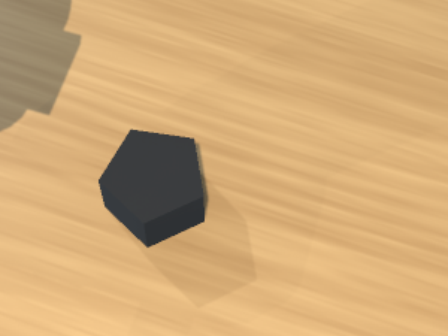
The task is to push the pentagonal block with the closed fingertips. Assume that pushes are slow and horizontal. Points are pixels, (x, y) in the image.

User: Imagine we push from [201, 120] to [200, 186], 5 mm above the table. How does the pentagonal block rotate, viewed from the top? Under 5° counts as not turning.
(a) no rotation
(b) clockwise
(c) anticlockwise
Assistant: b
